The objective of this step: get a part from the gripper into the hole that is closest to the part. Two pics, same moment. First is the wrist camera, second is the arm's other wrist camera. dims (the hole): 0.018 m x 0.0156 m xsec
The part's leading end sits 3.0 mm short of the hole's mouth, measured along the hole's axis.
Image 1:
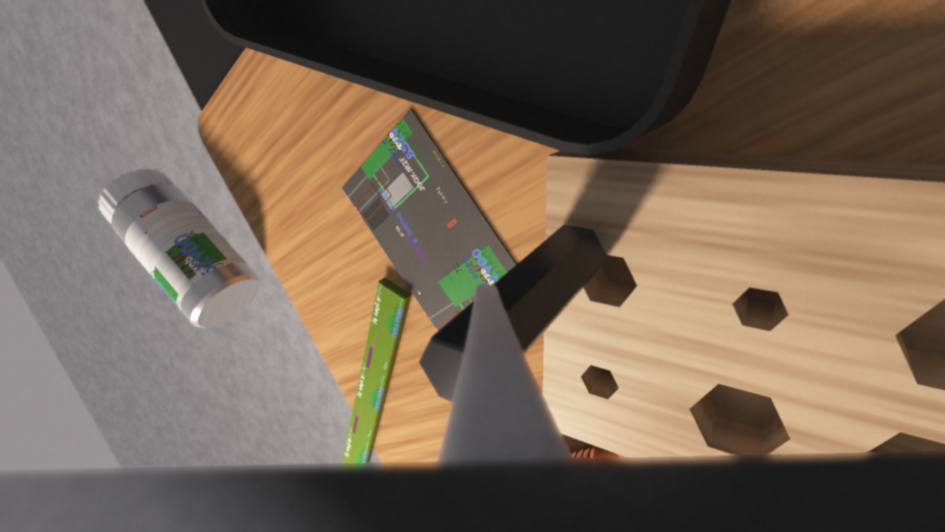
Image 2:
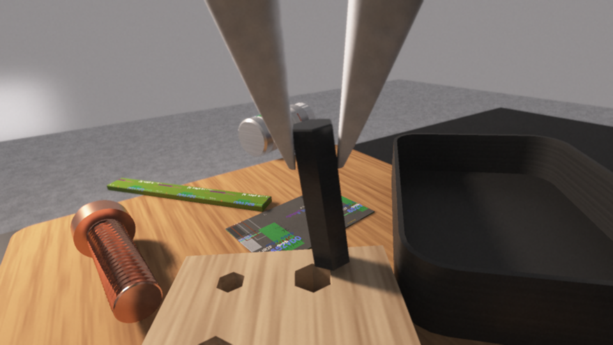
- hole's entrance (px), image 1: (606, 280)
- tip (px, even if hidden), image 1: (578, 250)
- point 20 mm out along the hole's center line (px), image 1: (581, 307)
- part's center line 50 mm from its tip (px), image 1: (484, 343)
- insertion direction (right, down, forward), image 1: [0.53, -0.33, 0.78]
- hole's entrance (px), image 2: (312, 277)
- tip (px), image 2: (331, 259)
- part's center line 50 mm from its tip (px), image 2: (315, 154)
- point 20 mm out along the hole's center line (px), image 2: (310, 238)
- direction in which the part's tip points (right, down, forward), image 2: [0.15, 0.92, 0.37]
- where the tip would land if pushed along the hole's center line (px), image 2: (331, 264)
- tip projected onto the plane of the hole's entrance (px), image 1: (582, 247)
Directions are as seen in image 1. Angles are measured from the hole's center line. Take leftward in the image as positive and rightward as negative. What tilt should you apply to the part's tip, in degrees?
2°
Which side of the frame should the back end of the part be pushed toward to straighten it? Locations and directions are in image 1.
Right
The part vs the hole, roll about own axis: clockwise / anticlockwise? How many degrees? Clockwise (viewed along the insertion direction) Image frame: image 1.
clockwise, 1 deg
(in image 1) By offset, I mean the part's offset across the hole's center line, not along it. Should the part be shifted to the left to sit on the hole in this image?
No
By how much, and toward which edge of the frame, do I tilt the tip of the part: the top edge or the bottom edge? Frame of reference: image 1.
6° toward the bottom edge
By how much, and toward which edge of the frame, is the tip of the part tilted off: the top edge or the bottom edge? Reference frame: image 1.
6° toward the top edge
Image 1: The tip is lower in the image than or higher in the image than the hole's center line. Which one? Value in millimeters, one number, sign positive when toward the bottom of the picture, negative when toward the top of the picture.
-8.5
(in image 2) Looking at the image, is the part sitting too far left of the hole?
No
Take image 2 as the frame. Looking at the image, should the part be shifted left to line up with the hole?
Yes
